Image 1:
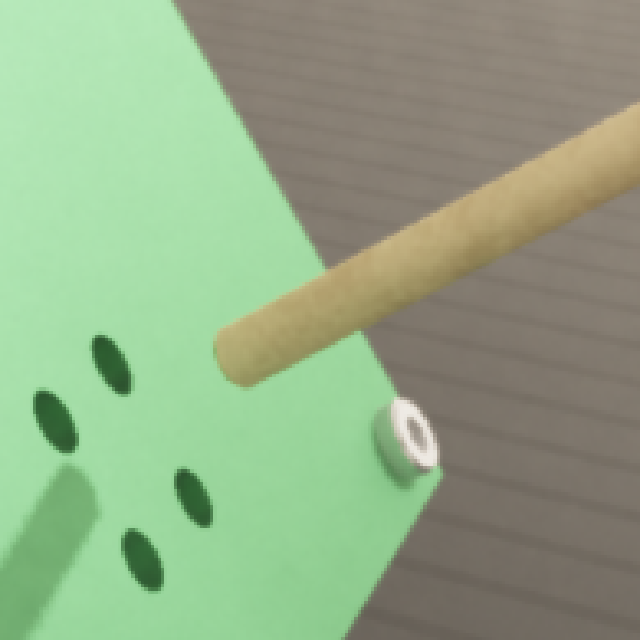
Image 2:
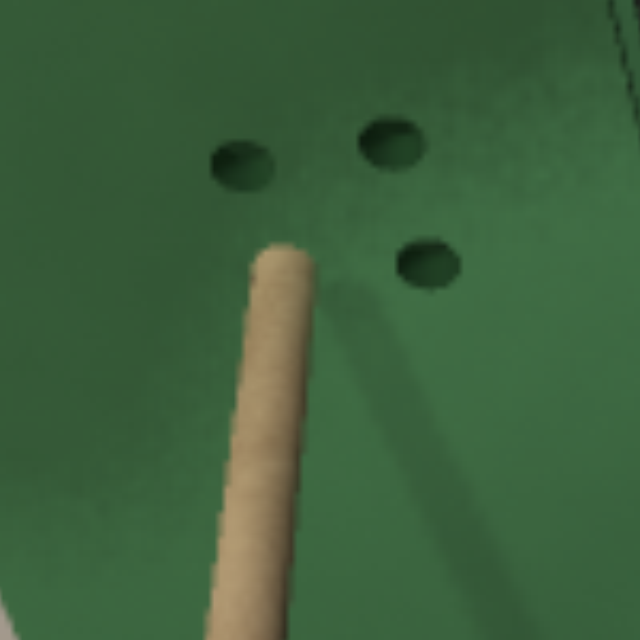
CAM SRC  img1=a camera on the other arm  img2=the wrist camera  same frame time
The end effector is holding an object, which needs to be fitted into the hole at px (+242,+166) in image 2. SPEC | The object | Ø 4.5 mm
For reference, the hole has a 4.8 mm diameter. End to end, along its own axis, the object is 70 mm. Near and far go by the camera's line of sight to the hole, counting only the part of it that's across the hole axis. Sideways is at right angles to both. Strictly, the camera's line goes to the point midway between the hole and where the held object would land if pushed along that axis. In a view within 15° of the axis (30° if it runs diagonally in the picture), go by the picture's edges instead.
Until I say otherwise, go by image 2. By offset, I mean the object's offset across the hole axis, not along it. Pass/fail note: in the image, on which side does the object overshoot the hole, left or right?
Right
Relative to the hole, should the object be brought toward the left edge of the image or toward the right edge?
It should be brought toward the left edge.
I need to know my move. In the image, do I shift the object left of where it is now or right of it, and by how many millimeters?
Left of it, 4.0 mm
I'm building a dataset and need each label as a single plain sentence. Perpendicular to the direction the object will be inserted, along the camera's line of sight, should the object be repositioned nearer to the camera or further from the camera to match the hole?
It should be repositioned nearer to the camera.
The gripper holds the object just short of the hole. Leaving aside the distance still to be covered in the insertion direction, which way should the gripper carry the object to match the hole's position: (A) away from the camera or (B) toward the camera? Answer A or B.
B
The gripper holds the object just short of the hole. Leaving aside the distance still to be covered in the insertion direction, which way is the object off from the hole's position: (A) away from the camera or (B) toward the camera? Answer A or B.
A
